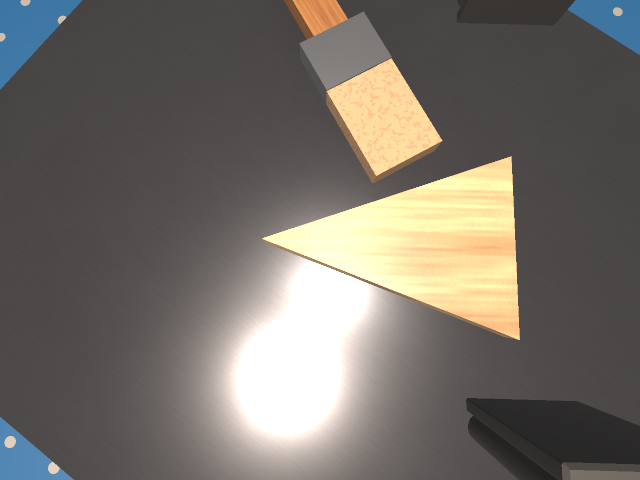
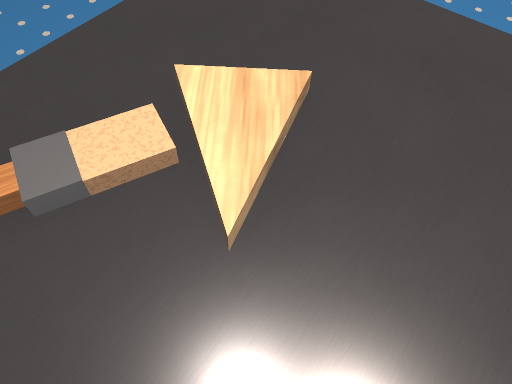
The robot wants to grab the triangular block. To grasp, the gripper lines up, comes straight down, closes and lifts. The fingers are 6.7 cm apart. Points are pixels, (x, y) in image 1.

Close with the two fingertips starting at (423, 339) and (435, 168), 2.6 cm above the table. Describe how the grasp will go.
The fingers miss it, and close on air.
